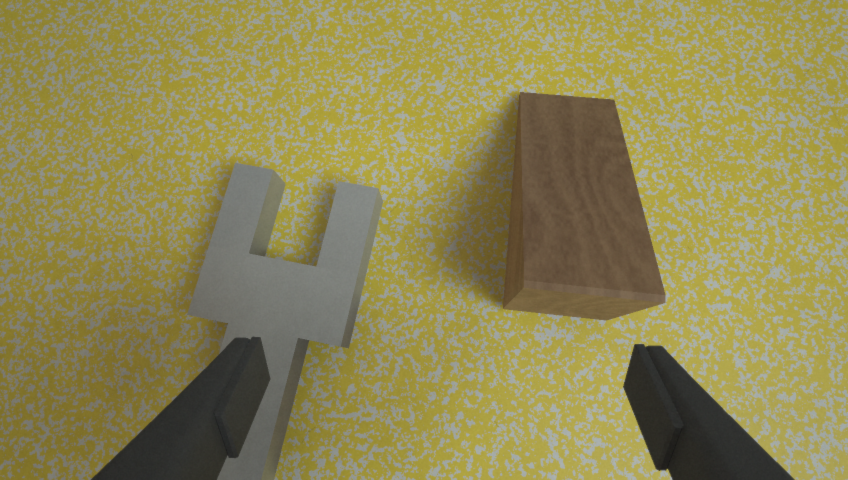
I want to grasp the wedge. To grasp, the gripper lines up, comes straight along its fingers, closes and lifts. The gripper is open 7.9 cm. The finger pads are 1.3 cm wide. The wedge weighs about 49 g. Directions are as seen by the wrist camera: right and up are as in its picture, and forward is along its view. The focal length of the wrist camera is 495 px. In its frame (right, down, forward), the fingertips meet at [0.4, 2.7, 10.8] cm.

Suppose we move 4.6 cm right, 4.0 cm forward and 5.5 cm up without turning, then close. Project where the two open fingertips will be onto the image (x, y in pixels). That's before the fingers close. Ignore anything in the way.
[459, 143] and [727, 143]

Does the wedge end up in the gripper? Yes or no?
No
